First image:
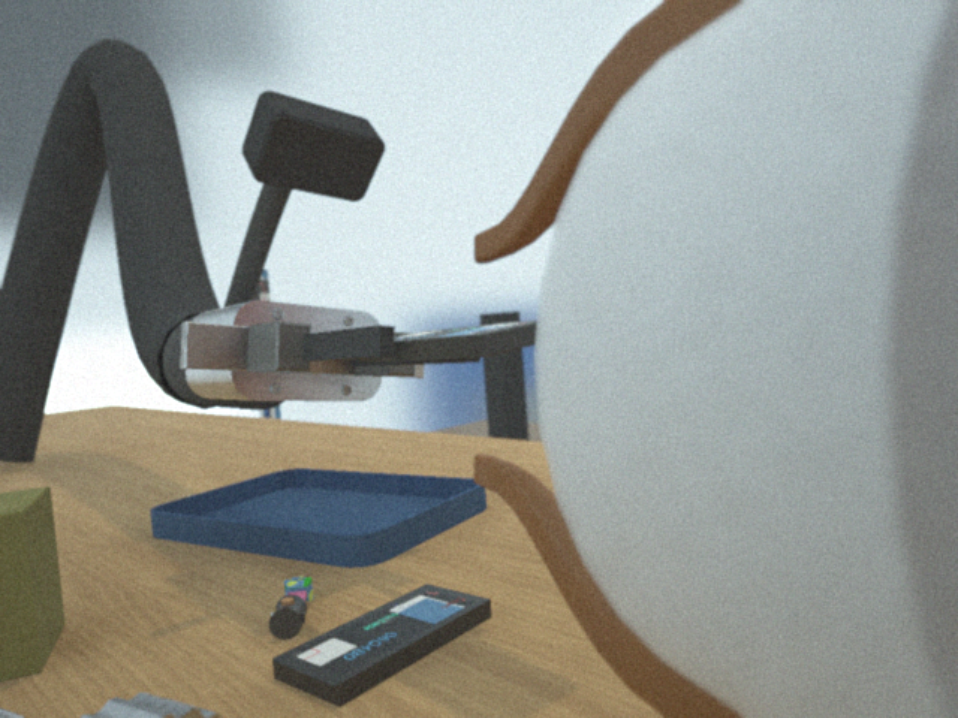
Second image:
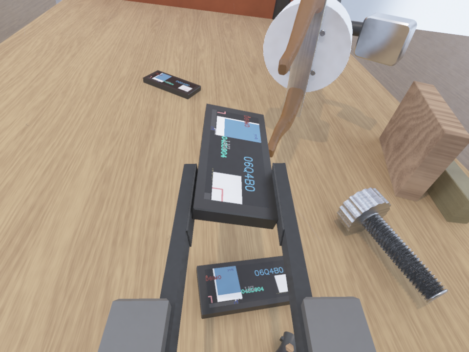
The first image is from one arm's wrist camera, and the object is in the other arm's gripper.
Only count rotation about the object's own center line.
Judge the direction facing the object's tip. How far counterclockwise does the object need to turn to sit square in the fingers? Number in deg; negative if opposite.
-13.3
